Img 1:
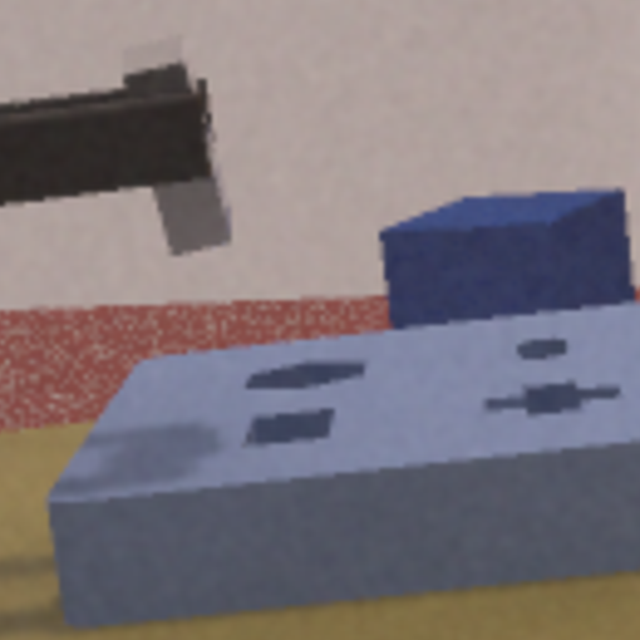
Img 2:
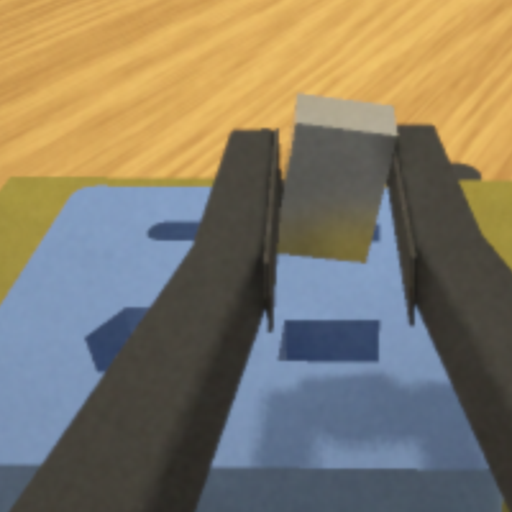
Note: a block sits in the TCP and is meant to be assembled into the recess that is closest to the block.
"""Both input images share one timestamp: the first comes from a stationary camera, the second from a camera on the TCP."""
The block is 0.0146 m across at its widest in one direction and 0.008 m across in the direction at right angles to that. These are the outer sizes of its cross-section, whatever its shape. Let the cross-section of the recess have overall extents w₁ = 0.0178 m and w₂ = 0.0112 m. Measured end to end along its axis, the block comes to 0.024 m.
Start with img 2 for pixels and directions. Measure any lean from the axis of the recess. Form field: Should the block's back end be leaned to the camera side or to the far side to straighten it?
The back end should be leaned 7° to the far side.
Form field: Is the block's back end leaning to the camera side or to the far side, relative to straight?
The back end leans 7° to the camera side.
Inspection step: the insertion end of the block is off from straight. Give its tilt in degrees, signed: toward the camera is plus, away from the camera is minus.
-7°
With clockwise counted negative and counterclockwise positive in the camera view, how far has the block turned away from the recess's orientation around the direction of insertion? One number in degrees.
+5°
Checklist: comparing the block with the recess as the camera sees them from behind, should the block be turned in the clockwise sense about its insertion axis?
Yes
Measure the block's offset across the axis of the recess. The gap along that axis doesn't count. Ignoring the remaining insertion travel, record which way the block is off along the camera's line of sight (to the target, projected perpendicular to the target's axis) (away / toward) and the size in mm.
Toward, 8 mm
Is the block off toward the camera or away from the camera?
toward the camera
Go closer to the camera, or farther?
Farther.
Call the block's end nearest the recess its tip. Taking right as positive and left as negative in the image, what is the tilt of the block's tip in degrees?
-10°
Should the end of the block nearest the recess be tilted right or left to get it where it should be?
right
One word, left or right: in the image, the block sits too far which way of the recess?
left
